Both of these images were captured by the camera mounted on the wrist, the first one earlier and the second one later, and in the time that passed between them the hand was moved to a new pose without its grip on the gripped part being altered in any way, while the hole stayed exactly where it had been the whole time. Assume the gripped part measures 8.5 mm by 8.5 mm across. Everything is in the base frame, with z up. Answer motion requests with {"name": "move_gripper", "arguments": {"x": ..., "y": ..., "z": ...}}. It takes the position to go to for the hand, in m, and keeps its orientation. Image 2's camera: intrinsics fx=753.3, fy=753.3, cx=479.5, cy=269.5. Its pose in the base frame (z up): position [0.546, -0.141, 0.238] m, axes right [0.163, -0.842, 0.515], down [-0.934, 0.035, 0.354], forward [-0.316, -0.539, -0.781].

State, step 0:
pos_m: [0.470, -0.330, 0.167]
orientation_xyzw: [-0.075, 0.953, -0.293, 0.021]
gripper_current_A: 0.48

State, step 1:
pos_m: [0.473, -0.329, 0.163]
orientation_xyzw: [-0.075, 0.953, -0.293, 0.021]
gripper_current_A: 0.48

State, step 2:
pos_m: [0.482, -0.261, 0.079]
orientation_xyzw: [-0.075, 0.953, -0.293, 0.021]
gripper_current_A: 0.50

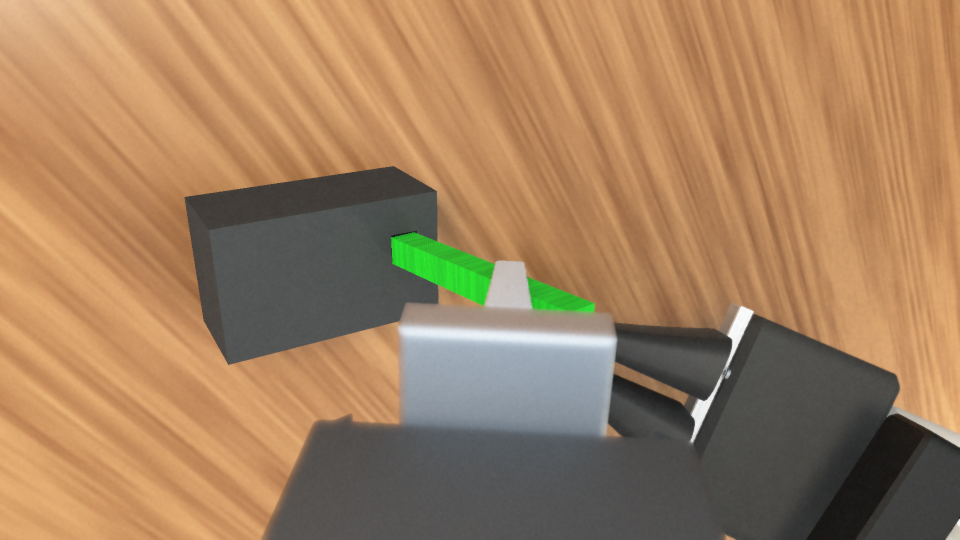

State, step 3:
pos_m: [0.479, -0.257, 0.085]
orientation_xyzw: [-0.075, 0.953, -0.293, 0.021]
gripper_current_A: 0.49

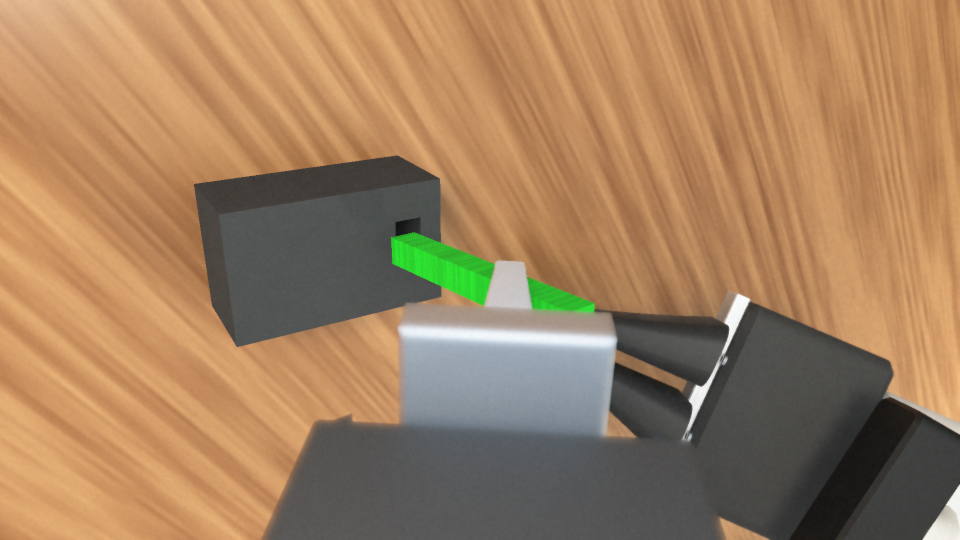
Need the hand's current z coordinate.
0.085
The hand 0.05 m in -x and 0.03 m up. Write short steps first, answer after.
Now at [0.479, -0.257, 0.085]
Move by [-0.050, 0.000, 0.030]
x: 0.479 - 0.050 = 0.429
y: -0.257 + 0.000 = -0.257
z: 0.085 + 0.030 = 0.115
=> {"name": "move_gripper", "arguments": {"x": 0.429, "y": -0.257, "z": 0.115}}
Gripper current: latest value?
0.49 A
